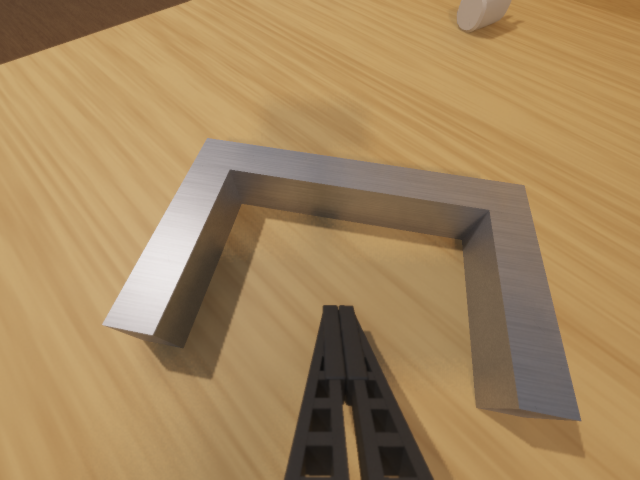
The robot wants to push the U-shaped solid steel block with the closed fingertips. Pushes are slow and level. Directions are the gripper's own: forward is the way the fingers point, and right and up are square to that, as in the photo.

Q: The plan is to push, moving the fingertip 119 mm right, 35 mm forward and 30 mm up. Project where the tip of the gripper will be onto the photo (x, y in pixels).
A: (569, 229)

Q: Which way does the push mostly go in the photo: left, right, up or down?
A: right

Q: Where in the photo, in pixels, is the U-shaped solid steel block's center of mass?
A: (348, 230)

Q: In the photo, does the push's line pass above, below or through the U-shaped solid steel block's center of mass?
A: Below it

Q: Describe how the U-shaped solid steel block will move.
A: It slides, and turns counterclockwise by about 25° (seen from above).

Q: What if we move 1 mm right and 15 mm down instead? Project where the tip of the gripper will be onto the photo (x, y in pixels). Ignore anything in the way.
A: (338, 345)

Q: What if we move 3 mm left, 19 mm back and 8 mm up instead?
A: (333, 329)

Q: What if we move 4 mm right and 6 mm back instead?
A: (347, 324)

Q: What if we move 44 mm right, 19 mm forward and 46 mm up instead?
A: (441, 200)
